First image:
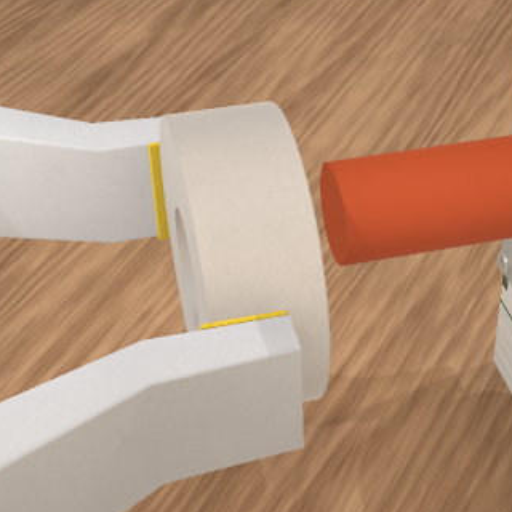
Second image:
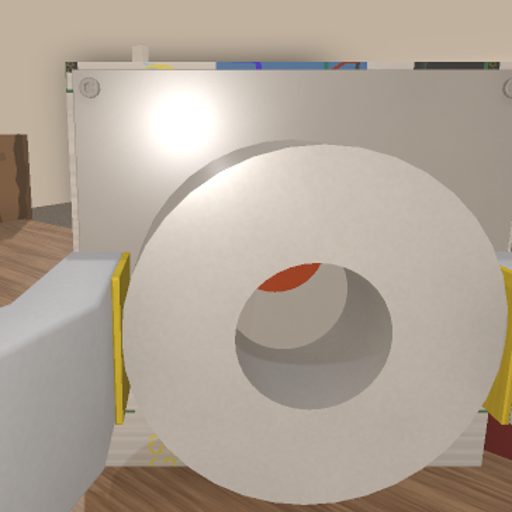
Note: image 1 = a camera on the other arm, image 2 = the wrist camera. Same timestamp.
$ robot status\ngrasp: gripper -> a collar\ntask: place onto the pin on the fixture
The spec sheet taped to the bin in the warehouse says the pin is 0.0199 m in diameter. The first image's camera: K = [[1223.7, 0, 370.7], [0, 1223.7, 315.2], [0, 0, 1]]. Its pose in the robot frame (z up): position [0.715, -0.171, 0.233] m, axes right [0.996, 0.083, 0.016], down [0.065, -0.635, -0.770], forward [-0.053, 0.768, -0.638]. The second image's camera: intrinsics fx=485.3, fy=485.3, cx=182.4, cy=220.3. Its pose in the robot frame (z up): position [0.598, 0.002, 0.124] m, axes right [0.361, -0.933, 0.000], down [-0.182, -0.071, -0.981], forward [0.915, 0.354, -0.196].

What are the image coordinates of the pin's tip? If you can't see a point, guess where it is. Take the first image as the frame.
(333, 214)
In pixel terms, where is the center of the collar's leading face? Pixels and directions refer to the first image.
(292, 251)
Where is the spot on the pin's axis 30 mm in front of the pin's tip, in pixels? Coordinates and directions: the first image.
(175, 238)
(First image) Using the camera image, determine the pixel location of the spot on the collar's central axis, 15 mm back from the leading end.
(215, 264)
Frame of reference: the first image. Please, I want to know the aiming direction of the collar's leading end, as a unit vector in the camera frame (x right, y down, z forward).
[0.96, -0.17, 0.22]
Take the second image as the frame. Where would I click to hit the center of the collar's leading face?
(285, 291)
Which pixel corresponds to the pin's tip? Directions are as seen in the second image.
(276, 245)
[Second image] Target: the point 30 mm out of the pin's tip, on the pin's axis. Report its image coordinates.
(316, 297)
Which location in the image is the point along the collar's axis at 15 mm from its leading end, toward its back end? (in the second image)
(304, 324)
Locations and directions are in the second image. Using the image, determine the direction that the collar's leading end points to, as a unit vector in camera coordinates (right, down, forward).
[0.00, -0.20, 0.98]
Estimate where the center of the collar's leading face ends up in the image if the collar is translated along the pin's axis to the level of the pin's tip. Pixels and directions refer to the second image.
(277, 278)
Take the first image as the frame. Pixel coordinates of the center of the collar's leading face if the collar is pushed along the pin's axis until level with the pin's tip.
(333, 245)
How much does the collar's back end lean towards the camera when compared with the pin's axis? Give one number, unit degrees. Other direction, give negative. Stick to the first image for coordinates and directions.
0
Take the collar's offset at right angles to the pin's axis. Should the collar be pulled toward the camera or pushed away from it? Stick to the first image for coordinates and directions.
pulled
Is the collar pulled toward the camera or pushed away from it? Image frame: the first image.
pushed
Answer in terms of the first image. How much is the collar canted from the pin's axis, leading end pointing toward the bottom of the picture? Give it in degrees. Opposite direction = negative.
0
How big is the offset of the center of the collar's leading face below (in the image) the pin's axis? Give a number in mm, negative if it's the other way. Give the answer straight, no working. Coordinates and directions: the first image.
5.8
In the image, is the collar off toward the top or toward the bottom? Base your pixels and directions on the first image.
Bottom
